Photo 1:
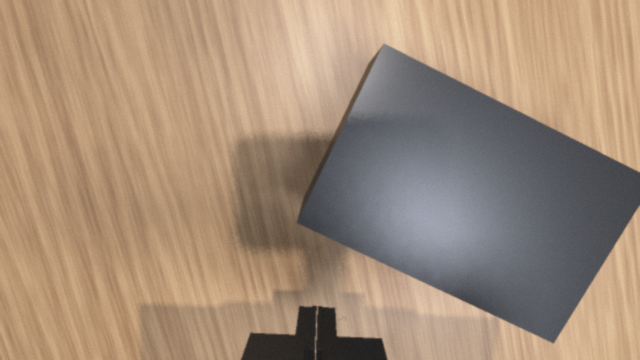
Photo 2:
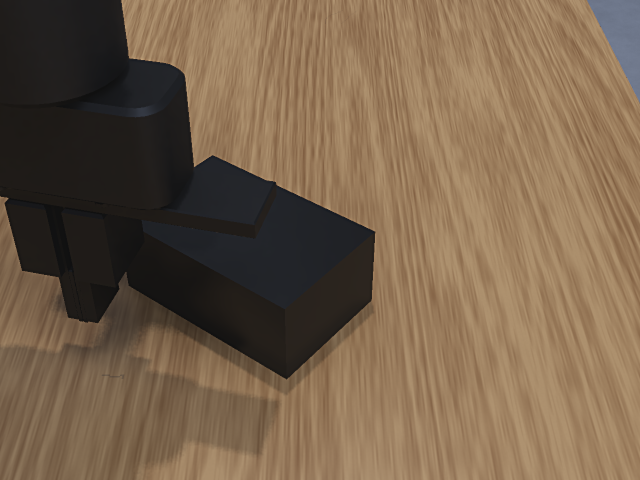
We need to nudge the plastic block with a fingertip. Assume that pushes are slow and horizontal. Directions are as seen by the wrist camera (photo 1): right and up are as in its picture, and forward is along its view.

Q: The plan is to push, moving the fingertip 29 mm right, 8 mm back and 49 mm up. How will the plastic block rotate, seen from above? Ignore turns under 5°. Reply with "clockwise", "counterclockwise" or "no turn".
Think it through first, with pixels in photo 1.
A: The push goes from [316, 332] to [413, 175].
In photo 1, it goes mostly up.
The center of mass is at [452, 190]. Projected to the push's height, it's at [461, 195].
The push's line passes left of the center of mass.
Pushing up, left of the center of mass, turns it clockwise.
Answer: clockwise
